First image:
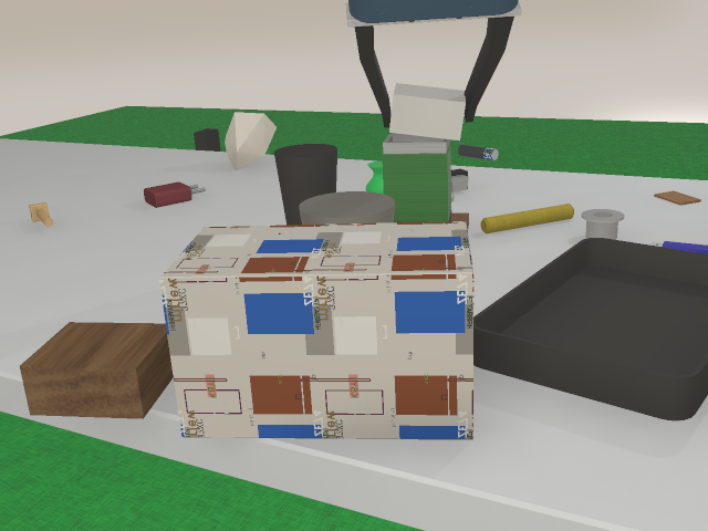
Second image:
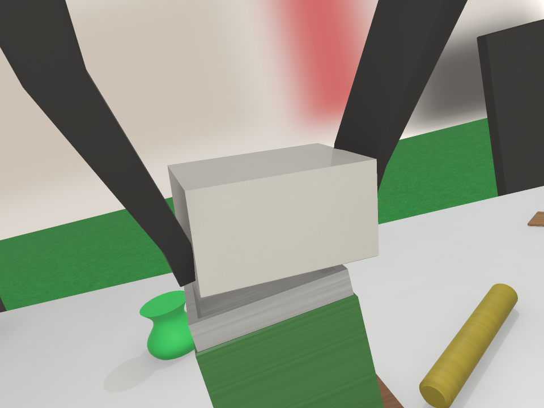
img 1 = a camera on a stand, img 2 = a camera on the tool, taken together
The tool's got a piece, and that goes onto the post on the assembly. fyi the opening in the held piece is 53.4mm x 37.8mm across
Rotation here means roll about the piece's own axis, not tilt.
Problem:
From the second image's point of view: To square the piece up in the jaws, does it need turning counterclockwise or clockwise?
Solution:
counterclockwise
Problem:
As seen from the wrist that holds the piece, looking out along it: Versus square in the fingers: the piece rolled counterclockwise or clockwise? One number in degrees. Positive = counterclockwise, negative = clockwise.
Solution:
-8
